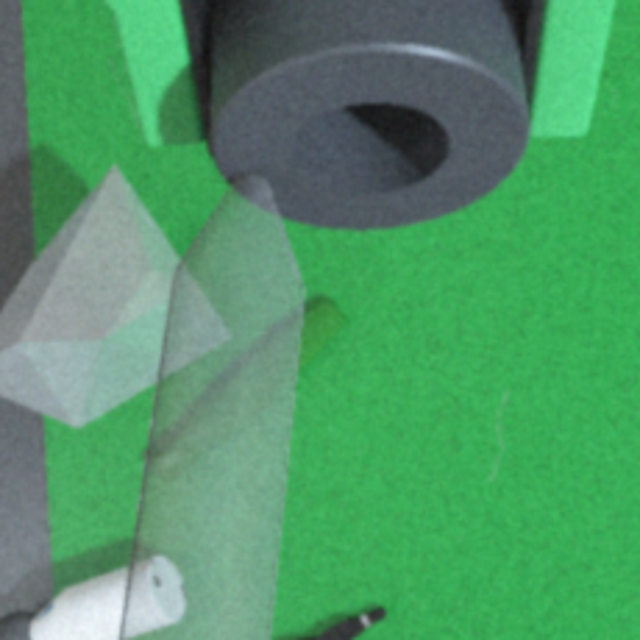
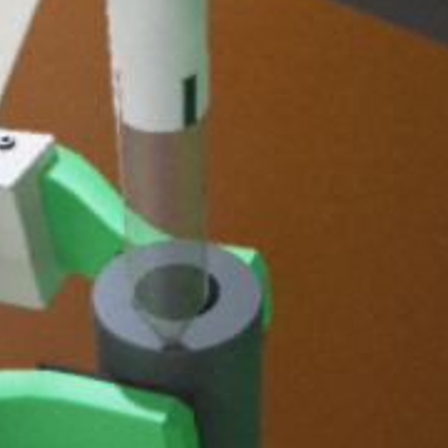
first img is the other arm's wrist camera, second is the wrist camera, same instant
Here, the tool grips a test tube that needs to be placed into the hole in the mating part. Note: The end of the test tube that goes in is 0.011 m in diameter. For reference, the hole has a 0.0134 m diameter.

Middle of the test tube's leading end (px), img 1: (251, 181)
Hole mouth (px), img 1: (370, 151)
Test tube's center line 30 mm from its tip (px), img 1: (209, 522)
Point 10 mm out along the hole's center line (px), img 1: (377, 253)
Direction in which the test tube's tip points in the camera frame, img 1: [0.07, -0.92, 0.40]
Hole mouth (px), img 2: (177, 291)
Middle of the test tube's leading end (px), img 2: (169, 338)
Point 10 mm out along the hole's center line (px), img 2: (175, 240)
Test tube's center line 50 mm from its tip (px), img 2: (159, 62)
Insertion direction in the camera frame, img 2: [0.04, 0.86, 0.51]
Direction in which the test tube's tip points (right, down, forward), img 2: [0.03, 0.78, 0.62]
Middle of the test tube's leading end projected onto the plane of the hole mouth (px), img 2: (169, 340)
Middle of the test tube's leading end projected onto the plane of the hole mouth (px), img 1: (251, 178)
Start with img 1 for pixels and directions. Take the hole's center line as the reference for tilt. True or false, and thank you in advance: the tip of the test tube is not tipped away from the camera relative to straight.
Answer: True
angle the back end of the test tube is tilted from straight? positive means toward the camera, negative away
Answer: -3°
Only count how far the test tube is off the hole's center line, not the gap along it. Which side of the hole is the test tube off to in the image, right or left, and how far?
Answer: Left, 10 mm
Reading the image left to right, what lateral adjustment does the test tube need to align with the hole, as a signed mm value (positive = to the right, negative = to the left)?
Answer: +10 mm
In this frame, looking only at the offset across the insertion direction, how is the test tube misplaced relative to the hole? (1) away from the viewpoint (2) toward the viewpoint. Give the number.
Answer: 1
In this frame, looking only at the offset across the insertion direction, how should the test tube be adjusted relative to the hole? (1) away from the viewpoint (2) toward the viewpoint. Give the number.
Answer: 2
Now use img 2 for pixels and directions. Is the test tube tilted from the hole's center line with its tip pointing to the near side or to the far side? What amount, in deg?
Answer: Far side, 8°
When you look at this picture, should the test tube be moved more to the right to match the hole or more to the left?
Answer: right
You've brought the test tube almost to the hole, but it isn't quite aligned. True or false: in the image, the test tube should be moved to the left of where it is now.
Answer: False
